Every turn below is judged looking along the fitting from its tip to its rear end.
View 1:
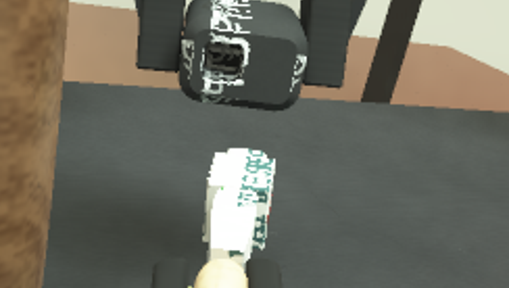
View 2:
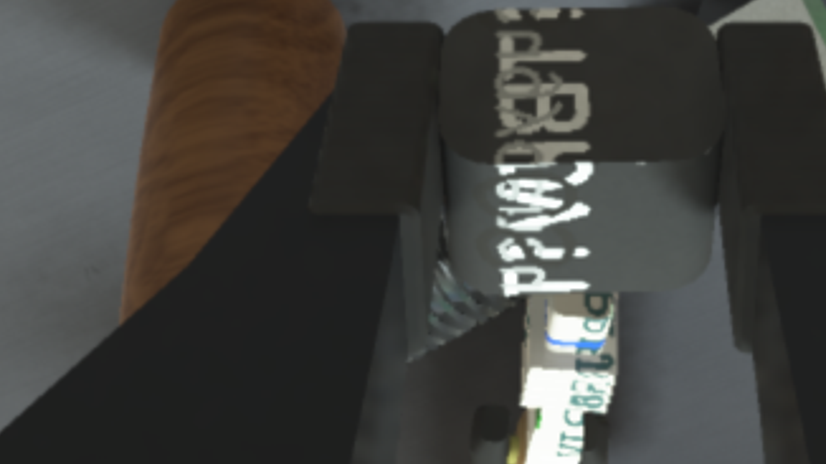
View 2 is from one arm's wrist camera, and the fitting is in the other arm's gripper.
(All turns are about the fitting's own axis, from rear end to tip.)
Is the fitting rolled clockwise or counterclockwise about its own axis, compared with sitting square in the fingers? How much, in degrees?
Counterclockwise, 5°
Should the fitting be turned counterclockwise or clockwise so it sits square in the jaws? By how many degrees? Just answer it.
Clockwise, 5°
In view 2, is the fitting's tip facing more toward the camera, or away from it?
Toward
